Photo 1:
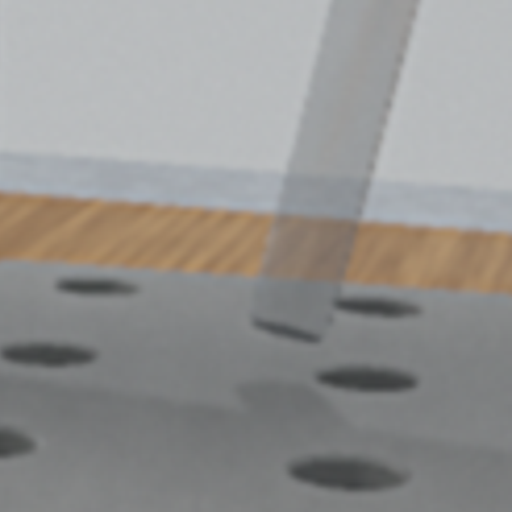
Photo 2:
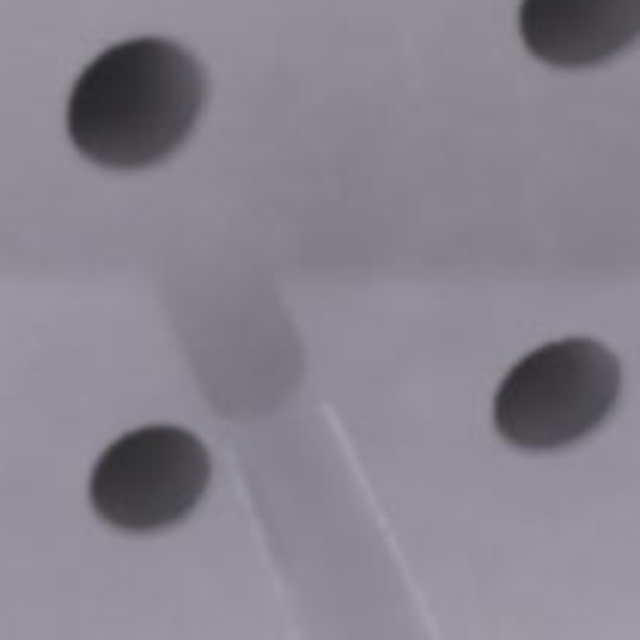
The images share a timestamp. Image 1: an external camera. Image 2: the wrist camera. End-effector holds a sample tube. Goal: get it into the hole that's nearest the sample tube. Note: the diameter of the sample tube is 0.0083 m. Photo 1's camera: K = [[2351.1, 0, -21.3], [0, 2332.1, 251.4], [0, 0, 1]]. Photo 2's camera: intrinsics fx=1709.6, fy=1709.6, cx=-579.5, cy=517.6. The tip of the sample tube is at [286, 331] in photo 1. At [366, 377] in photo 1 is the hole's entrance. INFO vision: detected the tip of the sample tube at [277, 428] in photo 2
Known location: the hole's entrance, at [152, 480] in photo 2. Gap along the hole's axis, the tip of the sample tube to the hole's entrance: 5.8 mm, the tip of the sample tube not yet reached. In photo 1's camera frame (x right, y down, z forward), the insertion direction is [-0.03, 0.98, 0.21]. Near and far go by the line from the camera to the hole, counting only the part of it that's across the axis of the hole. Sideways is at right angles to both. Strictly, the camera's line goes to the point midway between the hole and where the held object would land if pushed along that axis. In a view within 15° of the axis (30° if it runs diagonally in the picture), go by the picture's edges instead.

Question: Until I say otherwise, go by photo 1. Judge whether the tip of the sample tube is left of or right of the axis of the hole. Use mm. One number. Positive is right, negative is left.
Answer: -8
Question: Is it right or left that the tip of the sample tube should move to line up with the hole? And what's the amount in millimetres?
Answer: right, 8 mm
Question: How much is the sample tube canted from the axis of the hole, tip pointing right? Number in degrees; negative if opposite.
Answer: -11
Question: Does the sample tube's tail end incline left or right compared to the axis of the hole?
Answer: right
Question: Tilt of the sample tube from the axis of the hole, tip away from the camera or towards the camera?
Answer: towards
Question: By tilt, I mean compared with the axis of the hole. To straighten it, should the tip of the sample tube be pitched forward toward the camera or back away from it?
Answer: The tip should be pitched back away from the camera.
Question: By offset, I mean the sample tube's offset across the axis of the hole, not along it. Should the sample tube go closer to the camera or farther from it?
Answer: Farther
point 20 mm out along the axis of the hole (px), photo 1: [377, 190]
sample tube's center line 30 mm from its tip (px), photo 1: [363, 46]
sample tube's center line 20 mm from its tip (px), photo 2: [340, 580]
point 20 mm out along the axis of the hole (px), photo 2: [250, 603]
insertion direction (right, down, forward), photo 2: [0.00, -0.49, 0.87]
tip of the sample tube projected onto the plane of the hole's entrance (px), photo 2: [247, 398]
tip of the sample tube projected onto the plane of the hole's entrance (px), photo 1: [283, 386]
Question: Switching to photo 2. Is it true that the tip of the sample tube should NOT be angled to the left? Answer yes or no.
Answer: no
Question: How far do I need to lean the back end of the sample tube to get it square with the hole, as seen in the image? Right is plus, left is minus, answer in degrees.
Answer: 12°
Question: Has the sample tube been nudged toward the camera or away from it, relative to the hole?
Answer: Toward it
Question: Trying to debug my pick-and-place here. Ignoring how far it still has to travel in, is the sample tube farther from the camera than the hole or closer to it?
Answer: Closer
